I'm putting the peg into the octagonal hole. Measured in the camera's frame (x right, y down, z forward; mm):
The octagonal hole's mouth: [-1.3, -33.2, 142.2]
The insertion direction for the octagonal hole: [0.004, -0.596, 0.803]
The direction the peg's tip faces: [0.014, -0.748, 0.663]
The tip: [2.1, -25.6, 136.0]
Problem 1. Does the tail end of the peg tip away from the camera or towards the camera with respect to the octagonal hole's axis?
away
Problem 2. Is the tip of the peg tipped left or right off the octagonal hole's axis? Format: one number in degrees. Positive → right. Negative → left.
1
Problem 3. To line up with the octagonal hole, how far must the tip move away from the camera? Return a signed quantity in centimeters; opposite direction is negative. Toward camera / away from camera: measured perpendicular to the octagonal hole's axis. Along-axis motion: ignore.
-0.25
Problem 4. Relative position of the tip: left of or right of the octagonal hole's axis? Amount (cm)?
right, 0.34 cm
